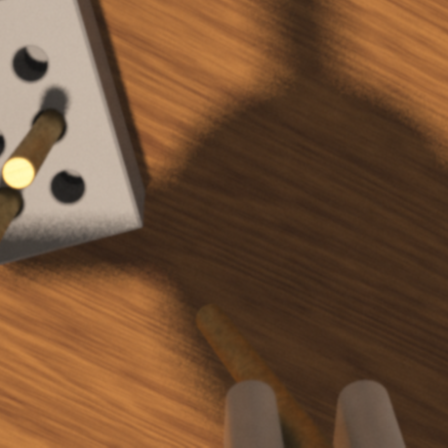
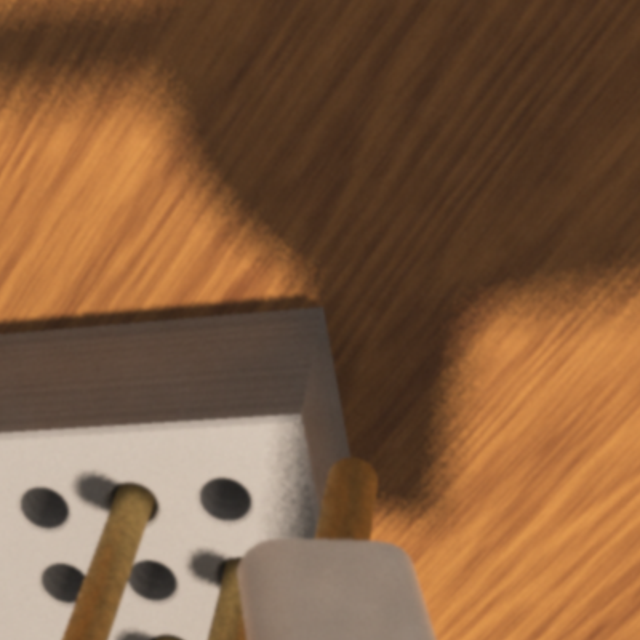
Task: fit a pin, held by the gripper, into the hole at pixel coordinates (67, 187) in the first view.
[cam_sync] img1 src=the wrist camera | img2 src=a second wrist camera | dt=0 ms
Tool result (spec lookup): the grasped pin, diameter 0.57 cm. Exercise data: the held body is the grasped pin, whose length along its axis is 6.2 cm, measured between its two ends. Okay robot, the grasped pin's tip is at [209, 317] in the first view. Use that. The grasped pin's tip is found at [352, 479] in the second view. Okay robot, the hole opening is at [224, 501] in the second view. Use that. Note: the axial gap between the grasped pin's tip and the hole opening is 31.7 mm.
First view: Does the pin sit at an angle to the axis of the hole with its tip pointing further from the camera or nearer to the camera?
Further
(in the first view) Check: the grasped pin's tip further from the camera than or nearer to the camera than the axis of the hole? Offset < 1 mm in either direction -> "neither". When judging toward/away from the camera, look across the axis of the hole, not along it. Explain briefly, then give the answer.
The first view: tip at [209, 317], hole at [67, 187]
The second view: tip at [352, 479], hole at [224, 501]
Let g be the gap along the axis, d the offset away from the first view's camera, and s the offset to the right in the first view
s ≈ 31.3 mm
In the first view it looks 12.8 mm out along the axis: 0.26 g + 0.92 d - 0.28 s = 12.8
In the second view it looks -6.4 mm out along the axis: 0.6 g - 0.02 d - 0.8 s = -6.4
Solving: g = 31.6 mm, d = 14.5 mm
So: Further
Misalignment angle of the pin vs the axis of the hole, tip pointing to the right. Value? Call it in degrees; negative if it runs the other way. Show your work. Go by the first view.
Tip at [209, 317]
30 mm back along its center line: [262, 386]
If it were straight, that would be at [219, 390]
The difference has a component of 42.1 px to the right
At about 6.33 px/mm, that's 42.1 / 6.33 = 6.7 mm
Its rear end leans asin(6.7 / 30) = 13° that way, so its tip points to the left
So: -13
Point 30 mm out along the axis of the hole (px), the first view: [51, 226]
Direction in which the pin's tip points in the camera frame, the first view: [-0.22, -0.19, 0.96]
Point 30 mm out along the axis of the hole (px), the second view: [188, 639]
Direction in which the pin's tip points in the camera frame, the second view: [0.23, -0.20, 0.95]
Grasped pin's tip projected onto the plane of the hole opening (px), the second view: [371, 343]
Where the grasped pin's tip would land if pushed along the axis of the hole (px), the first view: [202, 263]
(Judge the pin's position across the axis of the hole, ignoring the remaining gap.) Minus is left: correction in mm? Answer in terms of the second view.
-15.3 mm
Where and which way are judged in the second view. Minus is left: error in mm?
15.3 mm
